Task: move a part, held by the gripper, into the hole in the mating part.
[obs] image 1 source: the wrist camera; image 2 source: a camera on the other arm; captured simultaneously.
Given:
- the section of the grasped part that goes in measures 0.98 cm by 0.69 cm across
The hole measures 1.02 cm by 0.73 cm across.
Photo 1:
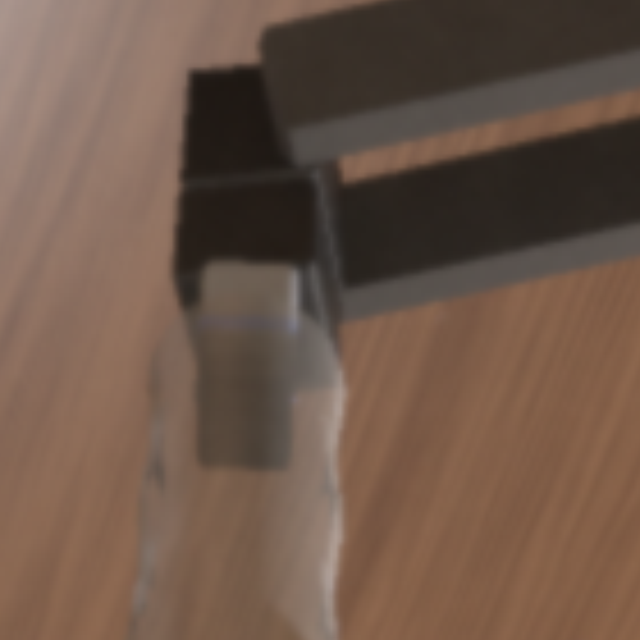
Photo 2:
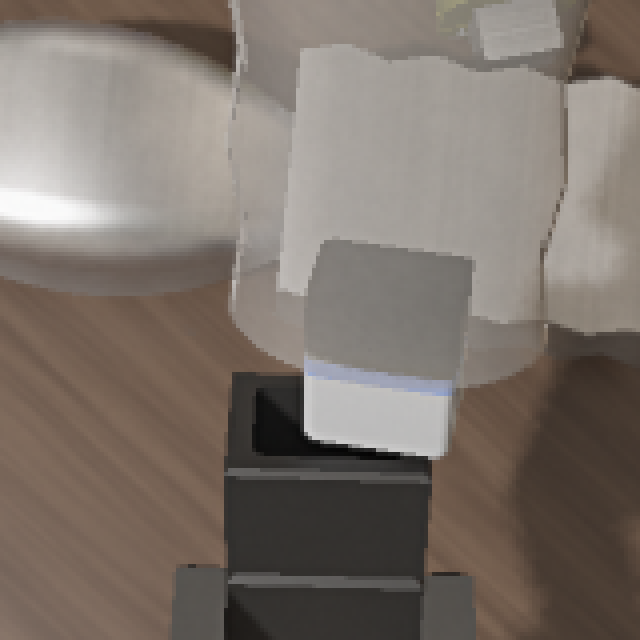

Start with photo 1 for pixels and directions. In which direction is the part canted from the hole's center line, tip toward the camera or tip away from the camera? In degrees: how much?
0.0°
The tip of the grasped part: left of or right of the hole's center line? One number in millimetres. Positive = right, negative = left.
-0.7
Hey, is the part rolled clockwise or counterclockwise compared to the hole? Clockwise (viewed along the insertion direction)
clockwise
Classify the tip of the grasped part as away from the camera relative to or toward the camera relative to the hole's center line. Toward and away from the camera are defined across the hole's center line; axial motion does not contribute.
toward
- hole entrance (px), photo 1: (257, 336)
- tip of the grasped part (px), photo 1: (250, 309)
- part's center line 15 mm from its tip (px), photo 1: (241, 465)
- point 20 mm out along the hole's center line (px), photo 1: (247, 545)
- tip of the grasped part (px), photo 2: (383, 417)
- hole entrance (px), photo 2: (329, 422)
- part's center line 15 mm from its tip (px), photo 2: (393, 229)
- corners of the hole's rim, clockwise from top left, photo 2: (255, 385), (405, 390), (406, 460), (250, 455)
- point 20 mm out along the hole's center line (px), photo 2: (336, 163)
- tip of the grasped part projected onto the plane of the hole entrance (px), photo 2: (382, 424)
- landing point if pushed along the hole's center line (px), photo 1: (250, 303)
